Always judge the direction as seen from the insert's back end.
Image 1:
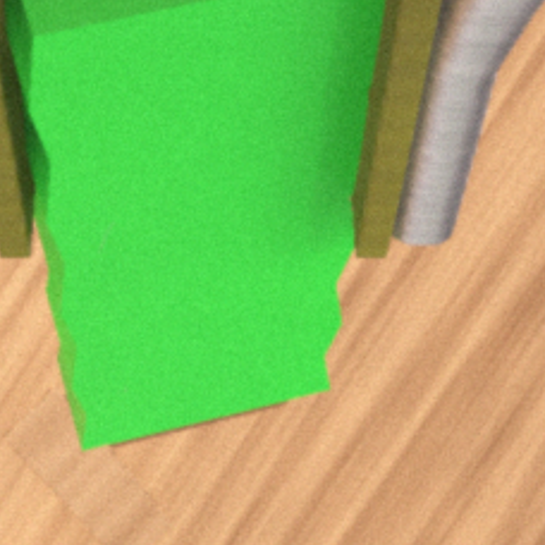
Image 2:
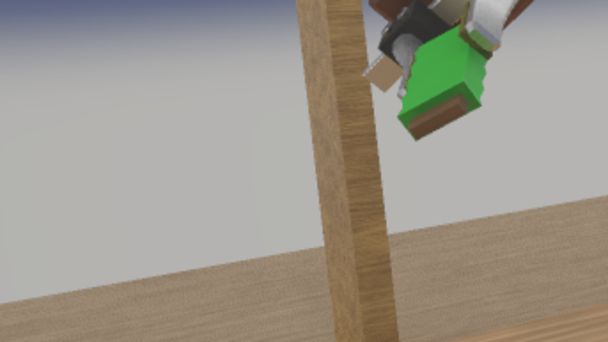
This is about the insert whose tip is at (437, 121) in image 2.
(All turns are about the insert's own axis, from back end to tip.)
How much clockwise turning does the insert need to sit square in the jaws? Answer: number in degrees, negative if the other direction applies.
16
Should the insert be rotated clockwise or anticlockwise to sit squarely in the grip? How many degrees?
16° clockwise
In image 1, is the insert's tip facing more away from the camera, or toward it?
away
